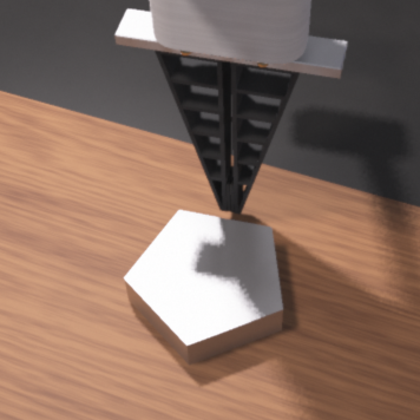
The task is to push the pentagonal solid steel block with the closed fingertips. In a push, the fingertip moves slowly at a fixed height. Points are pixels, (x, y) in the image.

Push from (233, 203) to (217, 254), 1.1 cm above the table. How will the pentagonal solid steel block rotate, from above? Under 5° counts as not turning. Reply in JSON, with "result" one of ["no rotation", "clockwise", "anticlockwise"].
{"result": "no rotation"}
